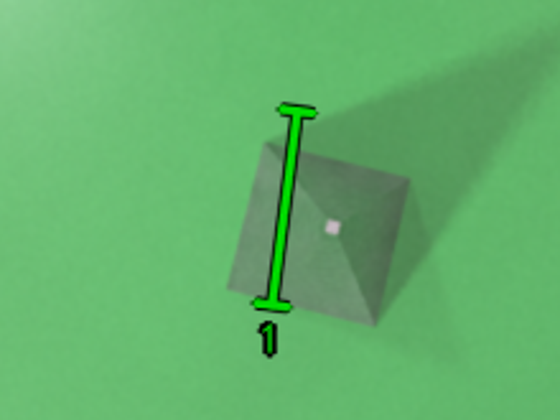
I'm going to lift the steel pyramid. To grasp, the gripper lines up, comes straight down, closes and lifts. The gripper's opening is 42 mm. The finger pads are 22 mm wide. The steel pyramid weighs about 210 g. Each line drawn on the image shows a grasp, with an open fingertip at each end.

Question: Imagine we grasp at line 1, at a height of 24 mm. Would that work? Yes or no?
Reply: Yes
